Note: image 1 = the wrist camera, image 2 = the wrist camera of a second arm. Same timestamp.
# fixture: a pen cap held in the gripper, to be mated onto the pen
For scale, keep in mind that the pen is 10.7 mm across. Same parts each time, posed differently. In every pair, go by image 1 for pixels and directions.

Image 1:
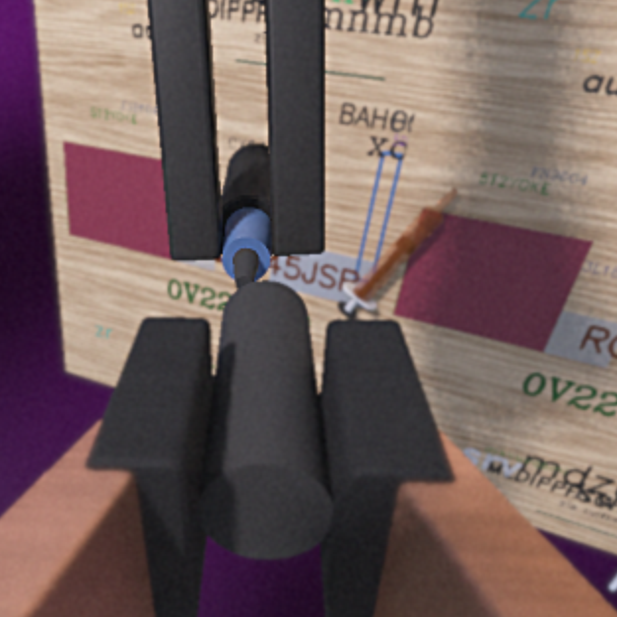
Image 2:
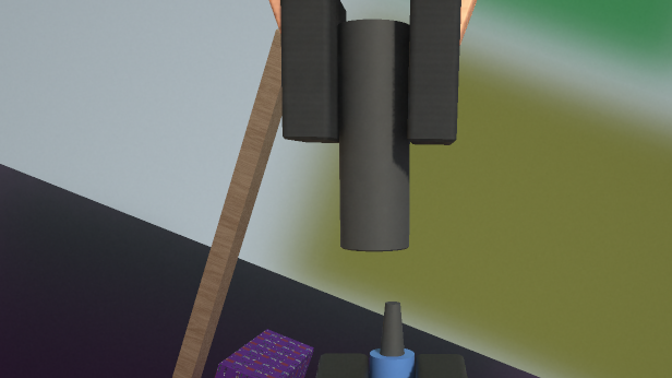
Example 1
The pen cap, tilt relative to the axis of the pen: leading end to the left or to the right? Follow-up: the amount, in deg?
1° left
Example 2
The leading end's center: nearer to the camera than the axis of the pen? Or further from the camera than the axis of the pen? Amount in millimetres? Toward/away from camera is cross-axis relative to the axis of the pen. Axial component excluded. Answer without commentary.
1 mm further
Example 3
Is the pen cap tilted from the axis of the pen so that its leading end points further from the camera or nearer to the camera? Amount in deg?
0°

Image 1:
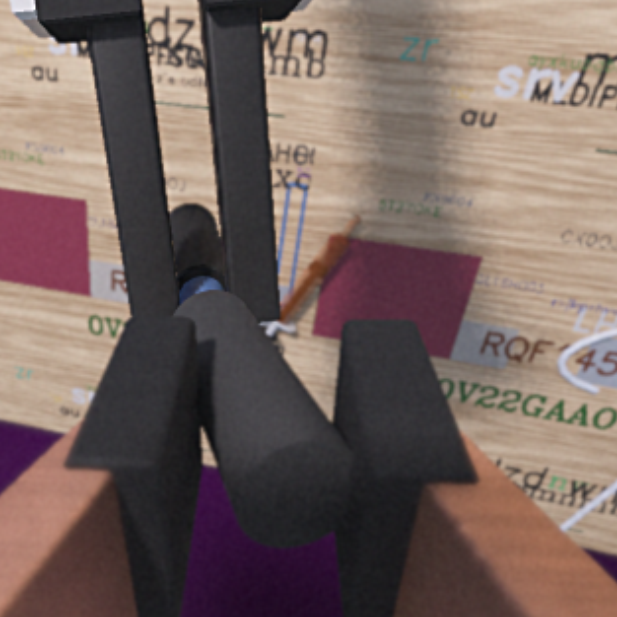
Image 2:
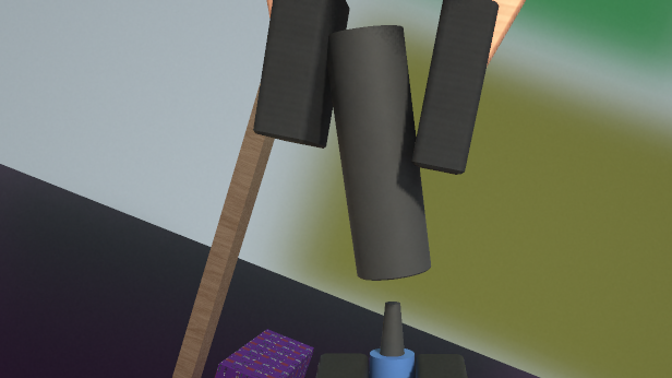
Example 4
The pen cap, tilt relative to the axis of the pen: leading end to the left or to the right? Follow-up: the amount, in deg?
8° left
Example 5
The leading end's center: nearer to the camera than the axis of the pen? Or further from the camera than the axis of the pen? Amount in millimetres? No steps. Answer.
11 mm nearer
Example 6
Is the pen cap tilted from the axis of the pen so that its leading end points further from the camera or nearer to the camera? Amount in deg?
2° further

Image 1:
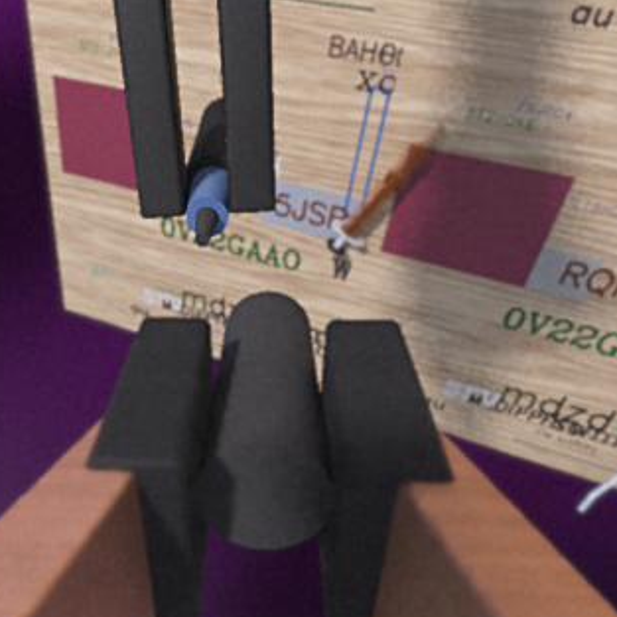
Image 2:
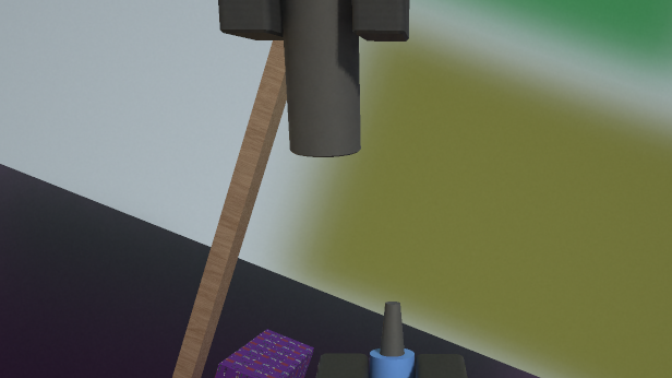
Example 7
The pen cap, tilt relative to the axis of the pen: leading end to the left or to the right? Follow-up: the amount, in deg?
1° right
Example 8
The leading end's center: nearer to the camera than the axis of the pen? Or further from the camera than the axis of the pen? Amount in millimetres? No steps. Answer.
1 mm nearer
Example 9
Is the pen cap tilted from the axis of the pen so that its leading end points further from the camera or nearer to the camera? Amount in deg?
12° further
